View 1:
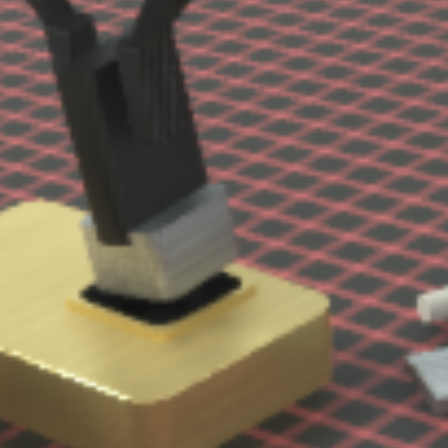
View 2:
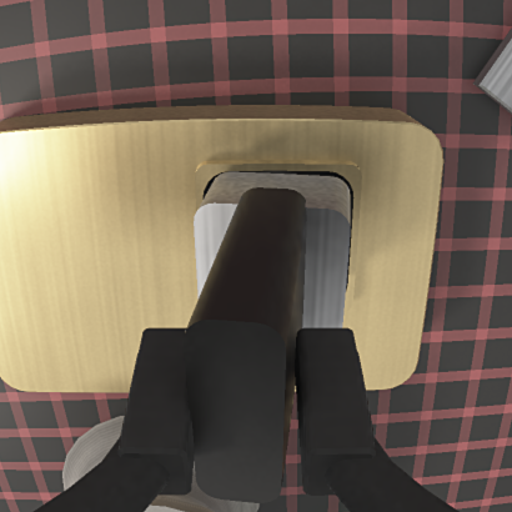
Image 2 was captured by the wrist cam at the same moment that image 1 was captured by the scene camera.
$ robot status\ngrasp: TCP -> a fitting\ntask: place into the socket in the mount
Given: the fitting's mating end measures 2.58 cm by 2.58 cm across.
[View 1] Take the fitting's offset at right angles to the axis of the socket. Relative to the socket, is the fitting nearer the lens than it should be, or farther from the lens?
Farther
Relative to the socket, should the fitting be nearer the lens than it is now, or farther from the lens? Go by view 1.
Nearer
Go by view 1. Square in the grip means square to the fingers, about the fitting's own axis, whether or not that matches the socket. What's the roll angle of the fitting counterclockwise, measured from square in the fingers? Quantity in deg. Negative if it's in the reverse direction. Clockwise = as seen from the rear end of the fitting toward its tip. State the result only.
0
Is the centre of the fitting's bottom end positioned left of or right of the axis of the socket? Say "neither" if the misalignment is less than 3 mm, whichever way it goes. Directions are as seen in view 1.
neither
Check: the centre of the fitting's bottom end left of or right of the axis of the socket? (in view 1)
Right
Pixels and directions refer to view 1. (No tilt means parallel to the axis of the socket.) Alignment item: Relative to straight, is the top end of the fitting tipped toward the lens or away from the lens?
The top end is tipped 3° away from the lens.
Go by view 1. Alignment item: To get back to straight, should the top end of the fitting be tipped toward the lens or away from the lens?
The top end should be tipped 3° toward the lens.
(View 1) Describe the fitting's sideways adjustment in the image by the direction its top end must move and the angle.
Right, 10°
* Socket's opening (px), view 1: (160, 288)
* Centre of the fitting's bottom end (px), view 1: (169, 273)
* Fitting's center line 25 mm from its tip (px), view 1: (143, 171)
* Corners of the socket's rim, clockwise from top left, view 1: (69, 295), (159, 249), (252, 281), (162, 329)
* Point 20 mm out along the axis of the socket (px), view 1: (155, 207)
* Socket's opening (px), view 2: (278, 242)
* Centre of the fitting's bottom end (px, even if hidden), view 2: (280, 234)
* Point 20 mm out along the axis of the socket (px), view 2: (284, 284)
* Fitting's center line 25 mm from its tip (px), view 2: (264, 300)
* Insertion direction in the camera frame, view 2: [-0.02, -0.49, 0.87]
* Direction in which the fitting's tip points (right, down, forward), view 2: [0.14, -0.56, 0.82]
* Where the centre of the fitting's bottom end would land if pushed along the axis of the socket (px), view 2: (279, 229)
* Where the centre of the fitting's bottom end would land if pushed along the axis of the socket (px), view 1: (169, 284)
